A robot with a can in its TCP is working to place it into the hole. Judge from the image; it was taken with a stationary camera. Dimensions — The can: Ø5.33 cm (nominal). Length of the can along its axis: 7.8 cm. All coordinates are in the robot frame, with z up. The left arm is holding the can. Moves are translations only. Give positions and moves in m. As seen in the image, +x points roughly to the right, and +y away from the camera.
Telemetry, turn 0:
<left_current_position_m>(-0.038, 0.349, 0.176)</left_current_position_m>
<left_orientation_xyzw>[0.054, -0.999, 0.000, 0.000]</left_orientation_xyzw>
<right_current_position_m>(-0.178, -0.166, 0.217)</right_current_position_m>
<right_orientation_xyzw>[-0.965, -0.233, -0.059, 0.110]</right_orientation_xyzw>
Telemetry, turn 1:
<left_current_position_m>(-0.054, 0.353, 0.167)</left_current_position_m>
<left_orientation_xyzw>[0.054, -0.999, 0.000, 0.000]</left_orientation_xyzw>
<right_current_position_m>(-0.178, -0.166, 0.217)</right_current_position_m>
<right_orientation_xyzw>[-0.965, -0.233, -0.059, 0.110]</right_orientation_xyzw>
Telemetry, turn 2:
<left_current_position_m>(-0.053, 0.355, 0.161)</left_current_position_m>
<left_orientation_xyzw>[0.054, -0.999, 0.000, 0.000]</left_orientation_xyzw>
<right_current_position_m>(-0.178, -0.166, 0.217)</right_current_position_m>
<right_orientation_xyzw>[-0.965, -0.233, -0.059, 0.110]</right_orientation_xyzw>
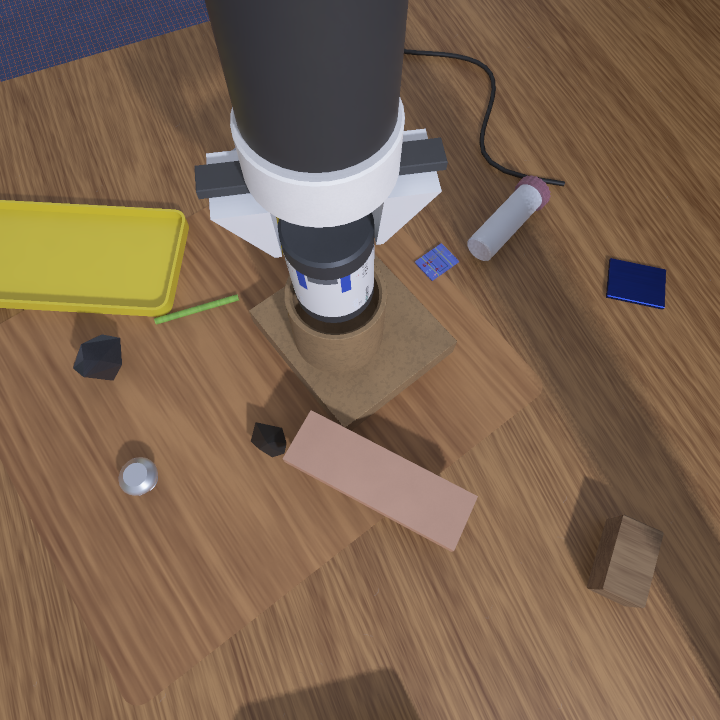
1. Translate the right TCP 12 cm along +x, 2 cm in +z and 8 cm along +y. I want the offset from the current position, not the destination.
(0.120, 0.080, 0.020)

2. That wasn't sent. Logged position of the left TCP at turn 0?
(-0.038, 0.349, 0.176)

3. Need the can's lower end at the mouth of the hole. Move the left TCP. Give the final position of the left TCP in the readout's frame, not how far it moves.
(-0.053, 0.356, 0.152)
